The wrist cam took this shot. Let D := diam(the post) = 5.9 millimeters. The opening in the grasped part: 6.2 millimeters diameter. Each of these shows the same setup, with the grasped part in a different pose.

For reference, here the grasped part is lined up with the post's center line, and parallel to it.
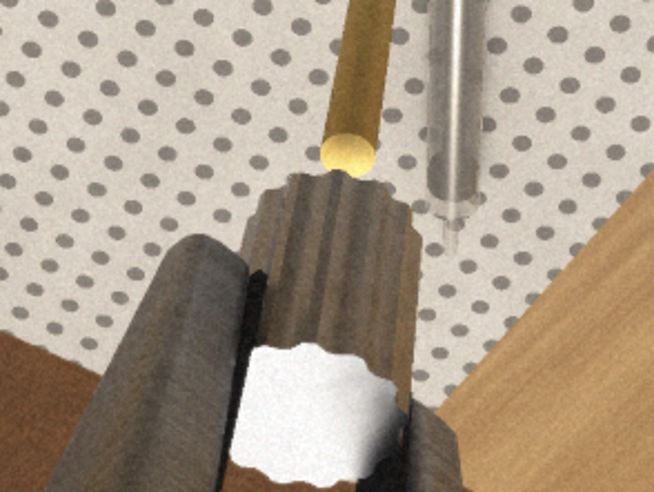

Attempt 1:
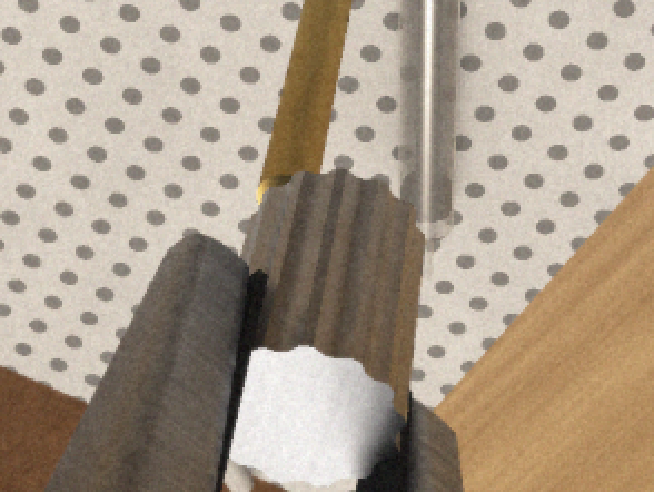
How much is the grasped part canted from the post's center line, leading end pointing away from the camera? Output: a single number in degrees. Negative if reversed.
-1
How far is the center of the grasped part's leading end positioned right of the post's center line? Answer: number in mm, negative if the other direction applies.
+6
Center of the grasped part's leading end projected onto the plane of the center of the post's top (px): (342, 203)
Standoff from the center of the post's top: 5 mm

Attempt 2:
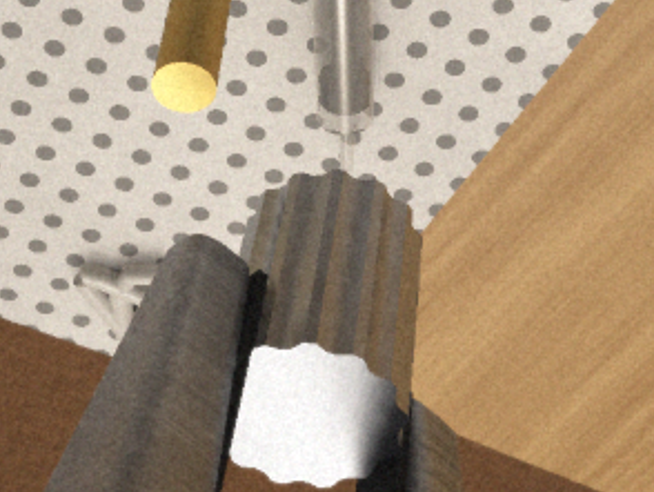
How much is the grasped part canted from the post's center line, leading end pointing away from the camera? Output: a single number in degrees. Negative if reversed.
+4
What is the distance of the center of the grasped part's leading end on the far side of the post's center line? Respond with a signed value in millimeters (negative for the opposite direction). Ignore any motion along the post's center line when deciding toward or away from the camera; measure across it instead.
+15
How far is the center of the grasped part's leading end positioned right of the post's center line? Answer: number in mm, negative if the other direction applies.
+15
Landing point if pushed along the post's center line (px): (334, 219)
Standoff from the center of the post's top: 3 mm

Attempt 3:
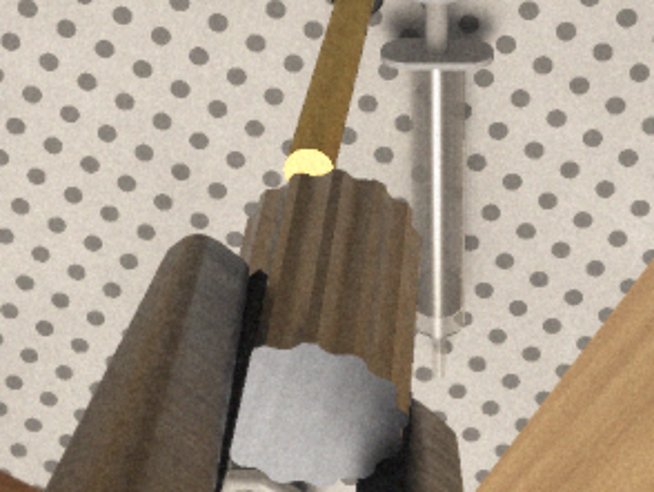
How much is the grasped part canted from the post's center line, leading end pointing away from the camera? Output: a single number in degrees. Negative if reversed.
-9
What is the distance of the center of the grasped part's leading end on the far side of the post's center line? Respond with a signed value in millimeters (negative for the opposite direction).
-9
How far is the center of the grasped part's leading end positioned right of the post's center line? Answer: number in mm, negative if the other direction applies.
+4
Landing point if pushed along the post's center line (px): (360, 115)
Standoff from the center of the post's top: 26 mm
